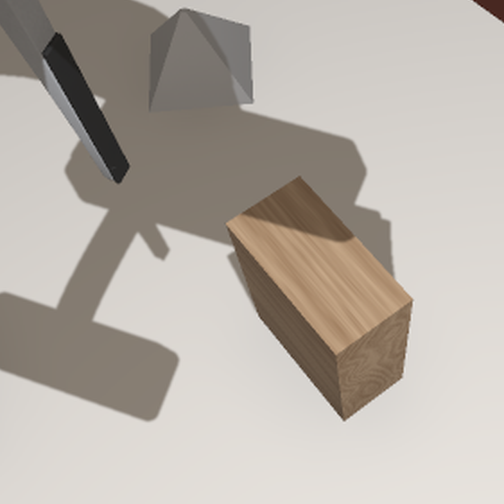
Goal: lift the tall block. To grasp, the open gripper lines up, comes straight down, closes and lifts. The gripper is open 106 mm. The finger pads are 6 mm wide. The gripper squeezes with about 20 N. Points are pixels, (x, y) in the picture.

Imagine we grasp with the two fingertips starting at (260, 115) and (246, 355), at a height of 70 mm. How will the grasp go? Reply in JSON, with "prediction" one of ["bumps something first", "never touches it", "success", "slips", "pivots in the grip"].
{"prediction": "slips"}
